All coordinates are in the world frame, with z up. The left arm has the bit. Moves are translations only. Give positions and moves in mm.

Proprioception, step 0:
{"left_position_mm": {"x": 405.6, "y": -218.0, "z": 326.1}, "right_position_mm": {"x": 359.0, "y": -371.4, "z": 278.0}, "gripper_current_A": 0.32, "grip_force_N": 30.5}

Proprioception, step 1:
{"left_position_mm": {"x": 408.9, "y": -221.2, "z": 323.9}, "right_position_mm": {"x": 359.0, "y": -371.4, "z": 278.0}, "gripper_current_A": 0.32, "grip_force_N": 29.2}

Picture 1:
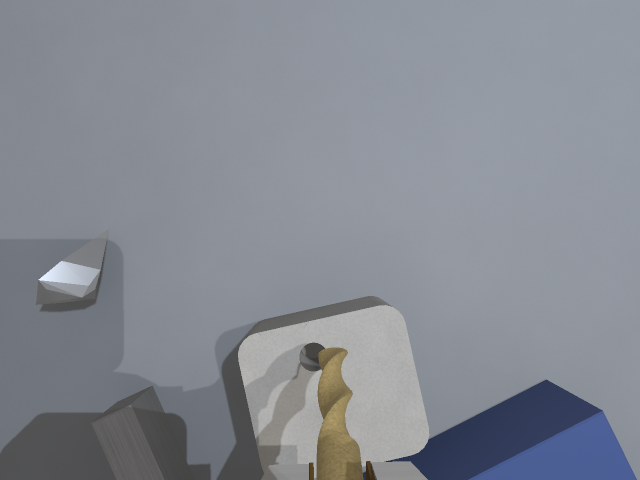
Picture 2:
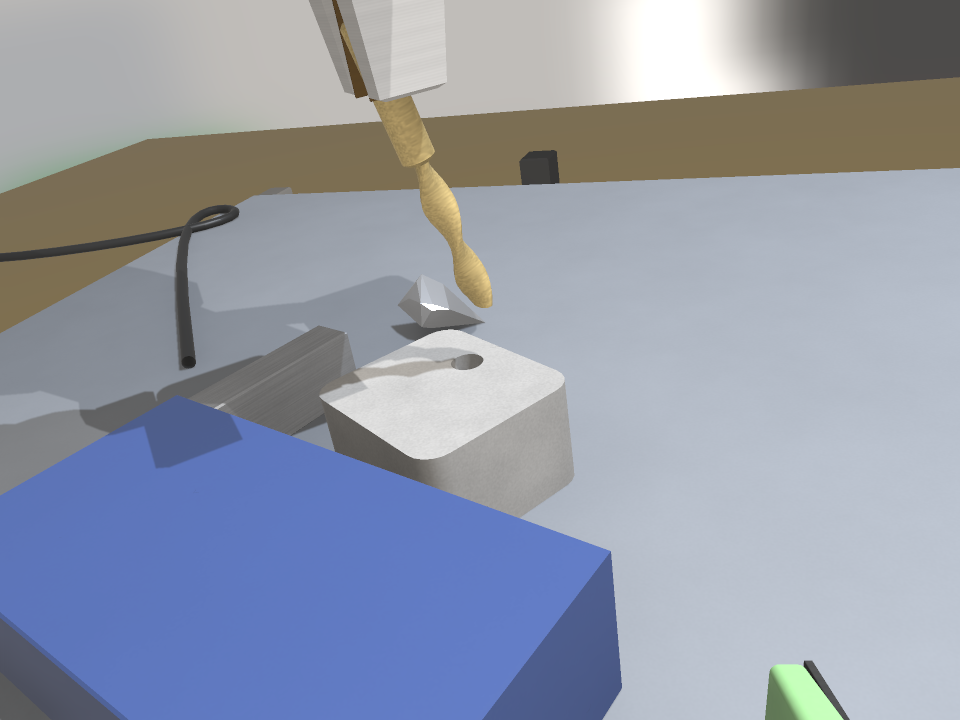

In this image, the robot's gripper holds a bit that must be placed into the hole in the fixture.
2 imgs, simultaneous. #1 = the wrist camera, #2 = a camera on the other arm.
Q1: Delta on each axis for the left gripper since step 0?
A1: {"x": 3.3, "y": -3.2, "z": -2.2}
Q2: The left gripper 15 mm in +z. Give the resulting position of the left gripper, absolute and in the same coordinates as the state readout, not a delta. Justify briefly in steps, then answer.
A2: Now at {"x": 408.9, "y": -221.2, "z": 323.9}
Move by {"x": 0.0, "y": 0.0, "z": 15.0}
x: 408.9 + 0.0 = 408.9
y: -221.2 + 0.0 = -221.2
z: 323.9 + 15.0 = 338.9
Final answer: {"x": 408.9, "y": -221.2, "z": 338.9}
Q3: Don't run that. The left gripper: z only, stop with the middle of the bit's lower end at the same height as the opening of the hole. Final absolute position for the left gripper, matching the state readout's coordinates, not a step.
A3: {"x": 408.9, "y": -221.2, "z": 304.3}
